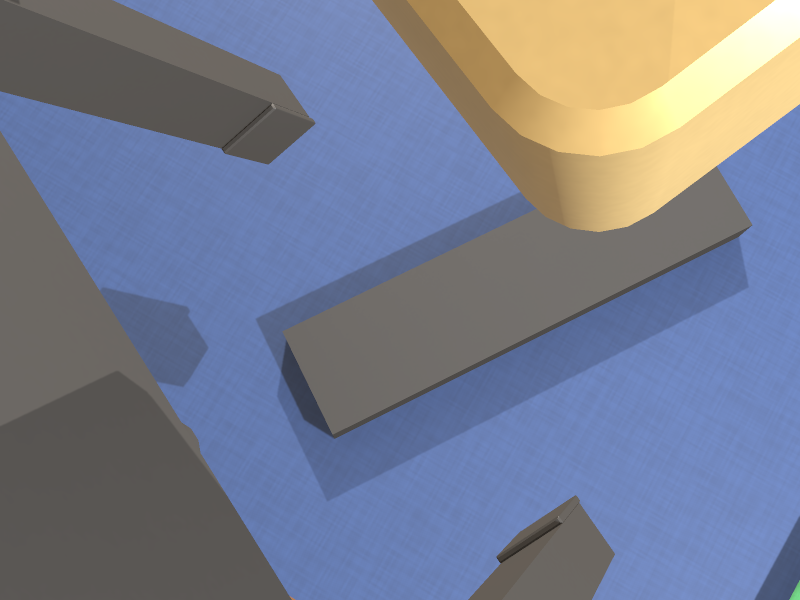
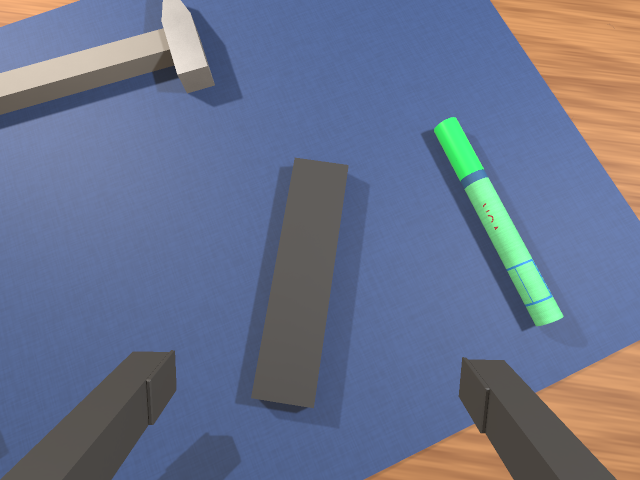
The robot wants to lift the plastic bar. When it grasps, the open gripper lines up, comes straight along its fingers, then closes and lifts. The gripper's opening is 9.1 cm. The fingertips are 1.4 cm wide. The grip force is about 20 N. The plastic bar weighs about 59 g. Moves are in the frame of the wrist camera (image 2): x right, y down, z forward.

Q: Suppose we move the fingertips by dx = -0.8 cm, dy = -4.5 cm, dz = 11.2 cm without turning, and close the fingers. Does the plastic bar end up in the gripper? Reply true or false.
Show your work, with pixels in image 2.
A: Open fingertips: (228, 234) and (381, 238)
Their height above the table: 1.9 cm
Way in: clear.
Between the pads: nothing. They close 0.4 cm short of it.
Answer: false

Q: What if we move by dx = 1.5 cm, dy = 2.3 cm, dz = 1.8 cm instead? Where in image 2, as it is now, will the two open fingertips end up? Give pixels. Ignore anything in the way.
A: (234, 416) and (482, 422)

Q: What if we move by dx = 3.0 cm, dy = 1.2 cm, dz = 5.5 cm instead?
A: (285, 357) and (484, 362)

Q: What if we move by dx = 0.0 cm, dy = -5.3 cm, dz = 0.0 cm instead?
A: (175, 203) and (460, 210)
